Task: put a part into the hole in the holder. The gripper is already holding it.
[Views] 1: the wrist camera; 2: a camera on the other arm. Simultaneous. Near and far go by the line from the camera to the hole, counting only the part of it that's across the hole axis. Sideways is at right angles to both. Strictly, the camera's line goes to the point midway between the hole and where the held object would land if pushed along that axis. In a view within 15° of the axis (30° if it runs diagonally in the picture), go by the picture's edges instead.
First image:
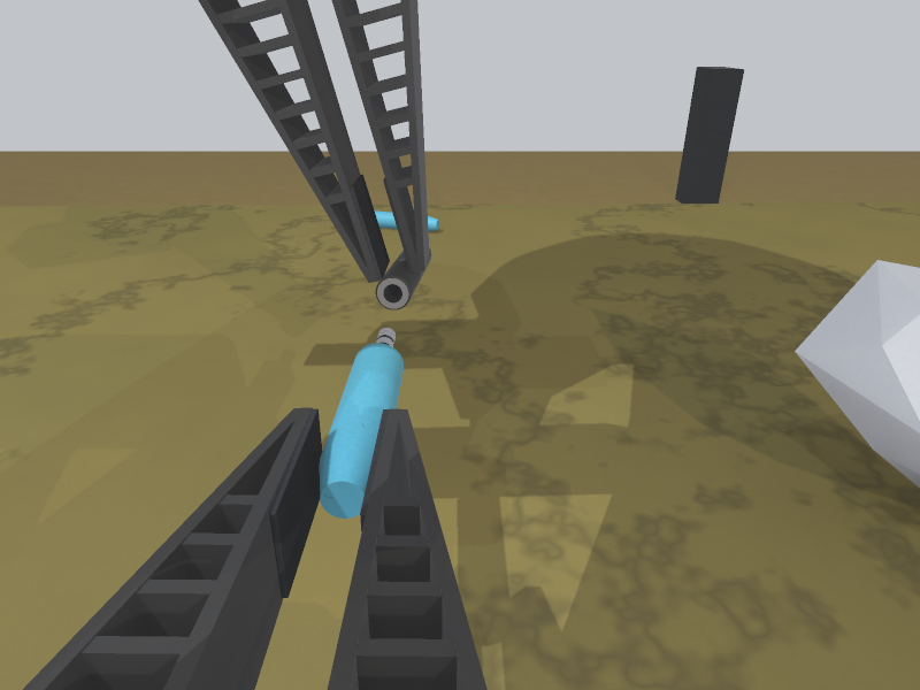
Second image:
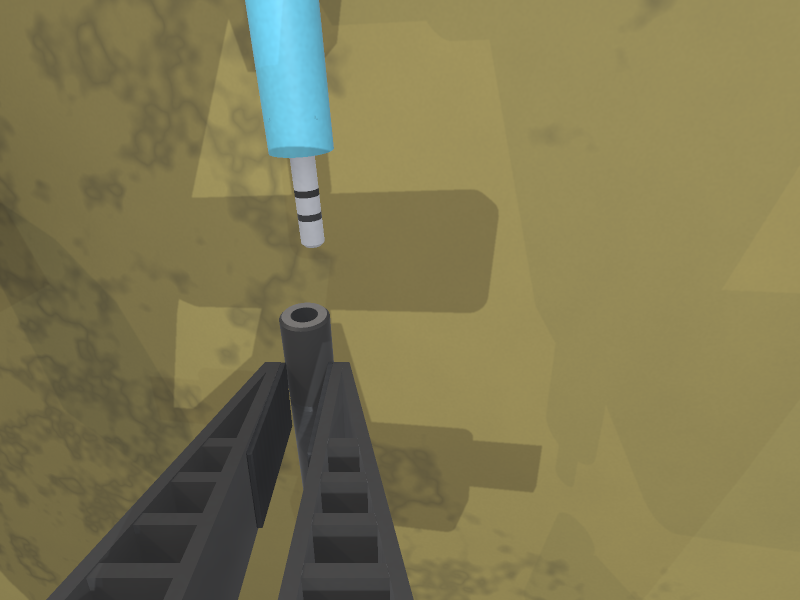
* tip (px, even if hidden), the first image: (387, 334)
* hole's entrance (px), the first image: (392, 293)
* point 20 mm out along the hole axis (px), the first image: (374, 322)
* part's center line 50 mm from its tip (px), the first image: (346, 489)
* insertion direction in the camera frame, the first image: [0.07, -0.34, 0.94]
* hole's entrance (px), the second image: (304, 314)
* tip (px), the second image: (313, 244)
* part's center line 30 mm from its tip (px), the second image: (285, 22)
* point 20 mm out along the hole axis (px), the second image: (290, 187)
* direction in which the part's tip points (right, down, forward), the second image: [0.05, 0.89, 0.45]
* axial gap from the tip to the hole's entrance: 8.7 mm
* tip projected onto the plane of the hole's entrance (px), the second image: (318, 294)
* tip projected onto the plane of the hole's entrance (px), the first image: (394, 321)

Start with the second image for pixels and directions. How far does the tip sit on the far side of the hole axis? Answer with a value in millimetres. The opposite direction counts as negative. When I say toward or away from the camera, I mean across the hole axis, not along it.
5.7

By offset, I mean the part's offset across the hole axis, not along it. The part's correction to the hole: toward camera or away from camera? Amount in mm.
Toward camera, 5.7 mm.

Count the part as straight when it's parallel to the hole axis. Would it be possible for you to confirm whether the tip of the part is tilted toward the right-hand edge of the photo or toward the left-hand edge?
It is tilted toward the right-hand edge.

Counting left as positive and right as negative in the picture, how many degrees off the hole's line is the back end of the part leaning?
2°

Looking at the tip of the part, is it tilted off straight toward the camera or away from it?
Toward

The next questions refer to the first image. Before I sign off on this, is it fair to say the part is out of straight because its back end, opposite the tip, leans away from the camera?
Yes

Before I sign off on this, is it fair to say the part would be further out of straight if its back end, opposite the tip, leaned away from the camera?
Yes

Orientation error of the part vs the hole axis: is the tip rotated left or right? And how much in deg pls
left, 6°

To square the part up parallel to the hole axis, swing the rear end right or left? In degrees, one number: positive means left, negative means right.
6
